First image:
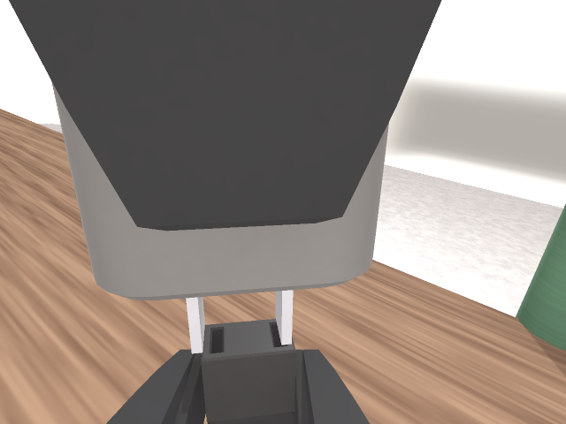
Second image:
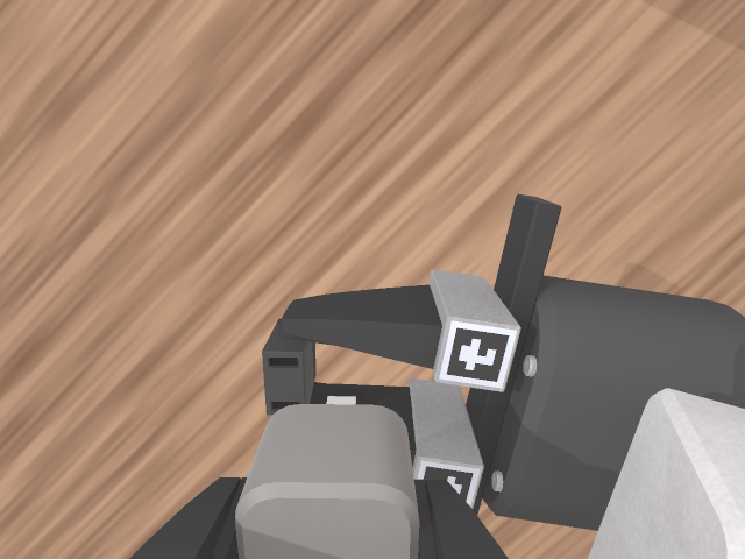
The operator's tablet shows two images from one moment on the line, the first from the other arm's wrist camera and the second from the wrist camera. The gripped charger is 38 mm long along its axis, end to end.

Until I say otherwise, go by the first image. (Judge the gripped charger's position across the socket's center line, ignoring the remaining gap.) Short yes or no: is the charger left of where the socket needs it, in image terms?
Yes
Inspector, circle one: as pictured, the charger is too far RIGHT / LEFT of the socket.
Left
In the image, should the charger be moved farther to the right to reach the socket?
Yes
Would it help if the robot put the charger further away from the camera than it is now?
Yes
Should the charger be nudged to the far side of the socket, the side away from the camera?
Yes
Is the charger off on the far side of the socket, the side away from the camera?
No
